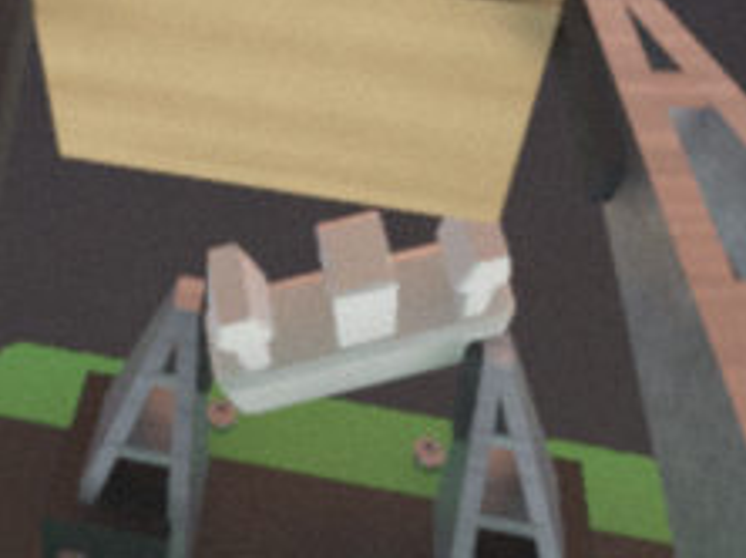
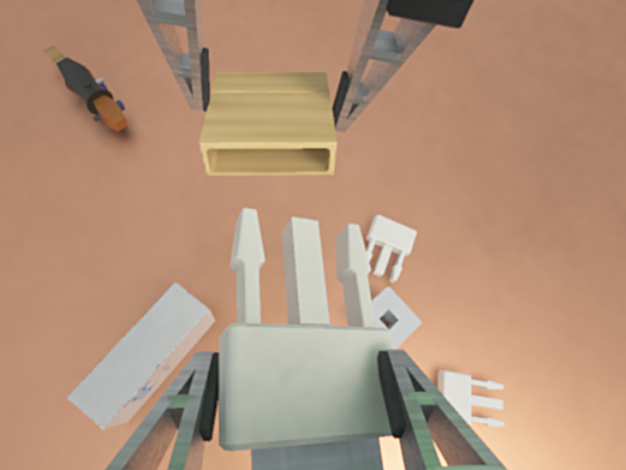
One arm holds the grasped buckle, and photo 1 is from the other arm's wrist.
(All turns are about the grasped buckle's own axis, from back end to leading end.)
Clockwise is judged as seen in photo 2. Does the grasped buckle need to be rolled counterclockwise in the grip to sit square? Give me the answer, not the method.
Yes
